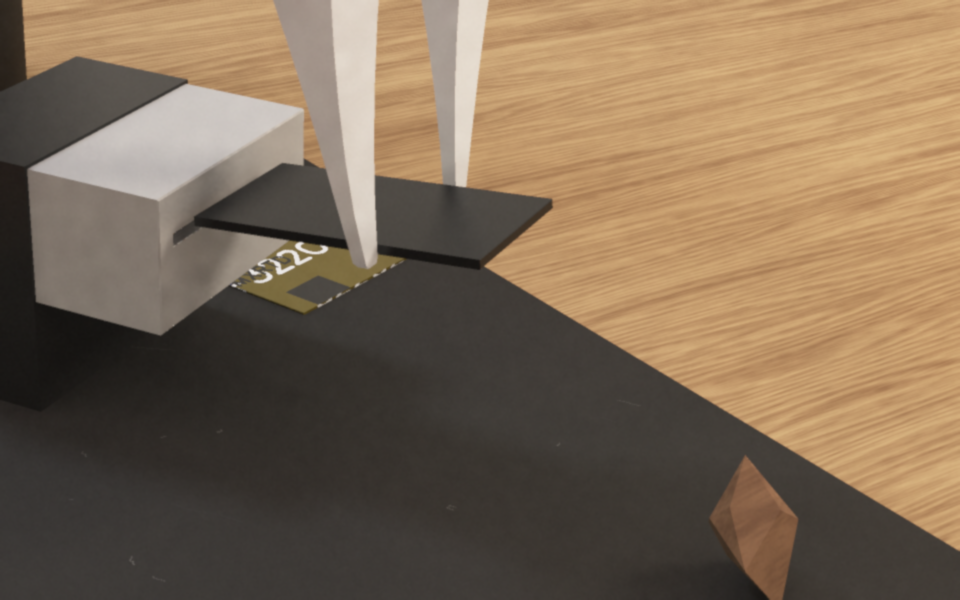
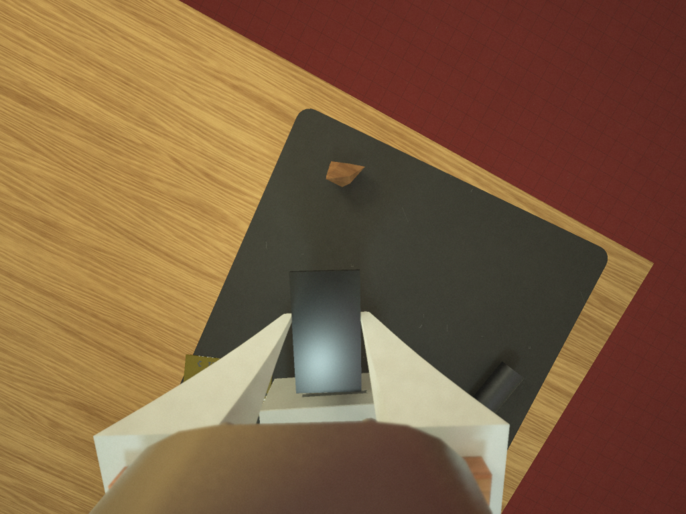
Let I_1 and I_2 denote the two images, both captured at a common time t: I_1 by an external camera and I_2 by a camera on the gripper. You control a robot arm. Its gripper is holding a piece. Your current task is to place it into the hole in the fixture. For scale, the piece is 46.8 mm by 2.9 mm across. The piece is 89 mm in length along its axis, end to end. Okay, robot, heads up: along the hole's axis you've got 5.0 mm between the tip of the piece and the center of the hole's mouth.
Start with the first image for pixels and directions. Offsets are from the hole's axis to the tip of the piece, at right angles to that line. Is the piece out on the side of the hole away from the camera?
Yes

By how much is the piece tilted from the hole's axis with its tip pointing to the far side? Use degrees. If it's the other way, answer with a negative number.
5

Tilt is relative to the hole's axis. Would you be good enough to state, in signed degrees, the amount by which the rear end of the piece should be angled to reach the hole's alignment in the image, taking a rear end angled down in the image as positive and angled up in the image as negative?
+4°

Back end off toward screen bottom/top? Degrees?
Toward screen top, 4°
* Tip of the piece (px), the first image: [239, 193]
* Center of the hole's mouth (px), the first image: [218, 210]
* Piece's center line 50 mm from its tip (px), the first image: [390, 214]
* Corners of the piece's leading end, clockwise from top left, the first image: [193, 216], [281, 162], [282, 171], [194, 226]
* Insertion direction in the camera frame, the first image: [-0.91, -0.22, 0.34]
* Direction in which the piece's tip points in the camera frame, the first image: [-0.90, -0.15, 0.41]
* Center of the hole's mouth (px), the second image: [334, 393]
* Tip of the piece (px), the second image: [328, 391]
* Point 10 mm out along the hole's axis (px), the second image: [333, 380]
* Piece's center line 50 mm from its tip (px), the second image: [326, 326]
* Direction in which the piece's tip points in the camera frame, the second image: [0.02, 0.99, 0.17]
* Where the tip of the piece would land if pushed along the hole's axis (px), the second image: [329, 397]
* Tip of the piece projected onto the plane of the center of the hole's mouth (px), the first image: [224, 189]
